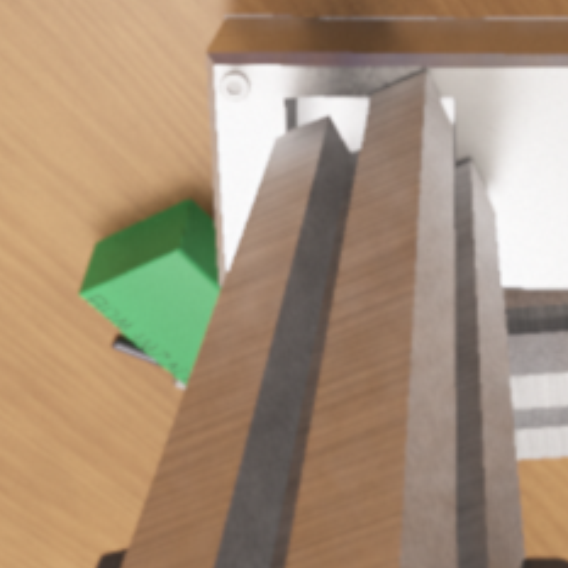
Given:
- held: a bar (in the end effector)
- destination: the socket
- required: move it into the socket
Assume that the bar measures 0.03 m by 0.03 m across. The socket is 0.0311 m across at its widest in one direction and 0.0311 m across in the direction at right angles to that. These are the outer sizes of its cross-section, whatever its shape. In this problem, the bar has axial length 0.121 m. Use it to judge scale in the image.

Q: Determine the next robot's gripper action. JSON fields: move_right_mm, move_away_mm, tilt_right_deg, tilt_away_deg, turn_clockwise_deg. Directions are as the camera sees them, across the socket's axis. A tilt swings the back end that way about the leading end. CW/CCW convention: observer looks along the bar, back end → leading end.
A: {"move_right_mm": -2.9, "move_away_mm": 2.5, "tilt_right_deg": 1, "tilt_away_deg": -1, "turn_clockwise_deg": 26}
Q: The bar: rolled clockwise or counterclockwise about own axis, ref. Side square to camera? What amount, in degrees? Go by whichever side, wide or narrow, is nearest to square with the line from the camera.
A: 32 deg counterclockwise
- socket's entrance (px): [370, 177]
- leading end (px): [386, 174]
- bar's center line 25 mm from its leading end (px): [378, 242]
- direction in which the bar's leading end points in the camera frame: [0.03, -0.35, 0.94]
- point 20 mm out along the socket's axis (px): [364, 228]
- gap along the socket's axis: 3 mm
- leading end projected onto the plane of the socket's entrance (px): [387, 166]
